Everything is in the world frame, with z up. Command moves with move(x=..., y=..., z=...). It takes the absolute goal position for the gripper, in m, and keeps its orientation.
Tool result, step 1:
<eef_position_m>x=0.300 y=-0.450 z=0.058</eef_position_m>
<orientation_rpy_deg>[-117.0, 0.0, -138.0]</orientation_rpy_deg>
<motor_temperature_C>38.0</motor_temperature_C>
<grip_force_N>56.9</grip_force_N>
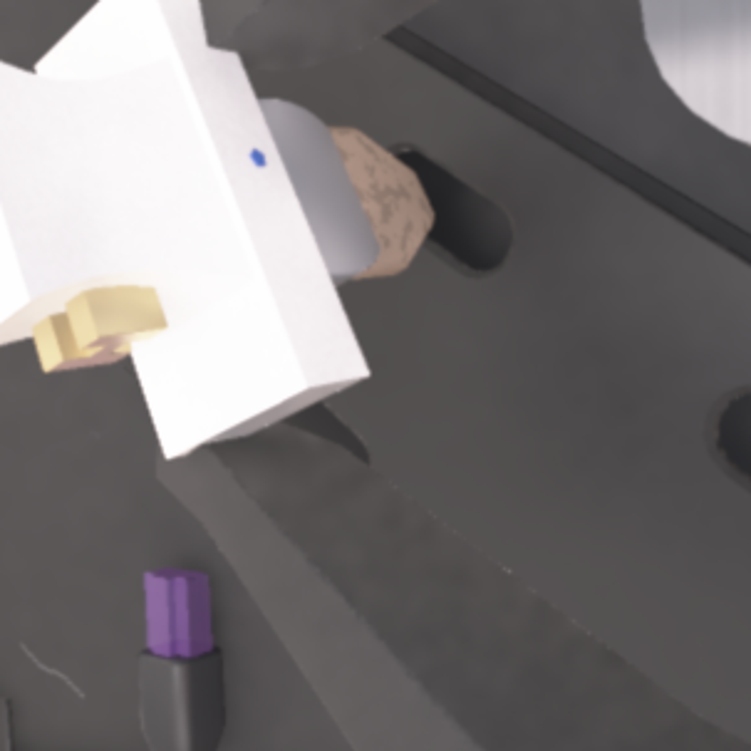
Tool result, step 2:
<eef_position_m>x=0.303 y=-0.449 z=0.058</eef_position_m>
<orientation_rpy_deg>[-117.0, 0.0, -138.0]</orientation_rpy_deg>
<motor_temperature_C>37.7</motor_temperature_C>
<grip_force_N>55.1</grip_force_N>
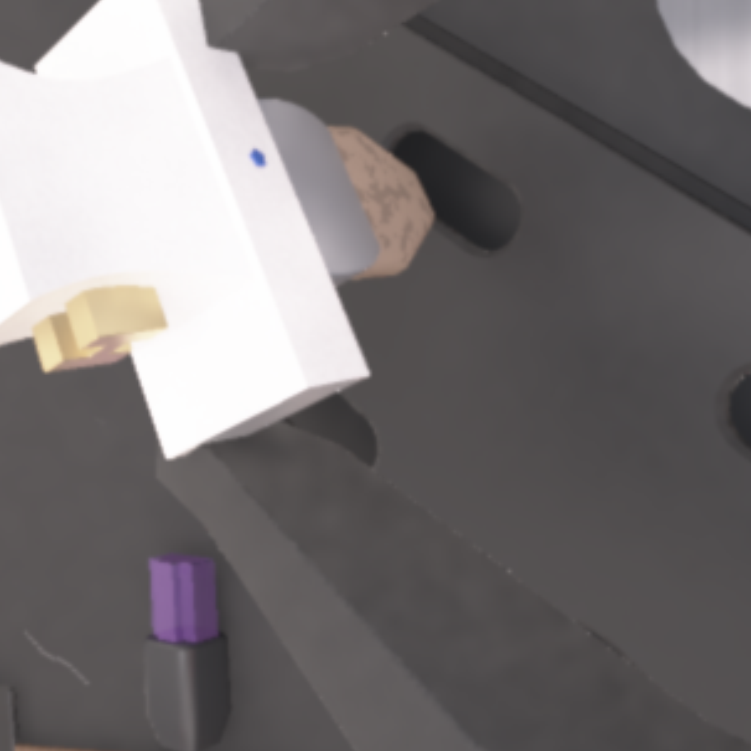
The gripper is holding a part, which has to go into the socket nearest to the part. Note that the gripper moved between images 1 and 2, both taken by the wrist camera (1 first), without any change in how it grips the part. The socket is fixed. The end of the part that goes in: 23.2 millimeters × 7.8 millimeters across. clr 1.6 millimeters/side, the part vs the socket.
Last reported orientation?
[-117.0, 0.0, -138.0]
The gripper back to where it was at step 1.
move(x=0.300, y=-0.450, z=0.058)
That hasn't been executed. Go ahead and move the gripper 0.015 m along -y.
move(x=0.303, y=-0.464, z=0.058)
